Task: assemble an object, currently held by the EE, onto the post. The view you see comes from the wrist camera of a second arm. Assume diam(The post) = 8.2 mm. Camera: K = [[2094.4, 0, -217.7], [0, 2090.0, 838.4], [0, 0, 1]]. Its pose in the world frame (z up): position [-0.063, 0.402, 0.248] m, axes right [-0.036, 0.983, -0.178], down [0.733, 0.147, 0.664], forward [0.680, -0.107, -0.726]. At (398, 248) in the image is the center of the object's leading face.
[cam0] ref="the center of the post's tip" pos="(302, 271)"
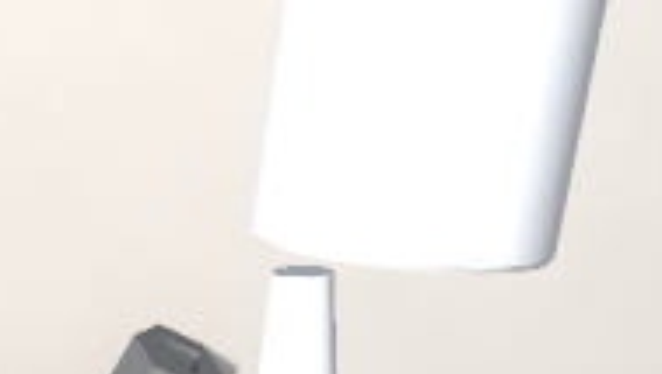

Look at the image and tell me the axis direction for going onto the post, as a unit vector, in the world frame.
[0.95, 0.14, 0.27]
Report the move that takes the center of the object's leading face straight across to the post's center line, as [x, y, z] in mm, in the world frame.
[0.4, -3.6, 0.3]
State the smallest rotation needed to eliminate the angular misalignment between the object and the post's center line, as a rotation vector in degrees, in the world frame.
[-2, 2, 6]
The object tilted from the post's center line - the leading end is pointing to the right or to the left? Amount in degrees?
left, 6°
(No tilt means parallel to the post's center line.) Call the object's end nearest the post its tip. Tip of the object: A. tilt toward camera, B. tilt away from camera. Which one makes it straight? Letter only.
B
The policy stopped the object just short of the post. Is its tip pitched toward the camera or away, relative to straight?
Its tip is pitched toward the camera.
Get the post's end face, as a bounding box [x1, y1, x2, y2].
[271, 265, 333, 277]
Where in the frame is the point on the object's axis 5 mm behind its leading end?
(420, 116)
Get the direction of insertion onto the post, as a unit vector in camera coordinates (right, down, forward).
[0.06, 0.90, 0.44]
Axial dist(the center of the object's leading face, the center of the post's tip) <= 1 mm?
yes
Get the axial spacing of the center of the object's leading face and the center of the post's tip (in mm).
0.8 mm
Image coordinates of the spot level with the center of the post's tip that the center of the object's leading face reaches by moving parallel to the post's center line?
(396, 268)
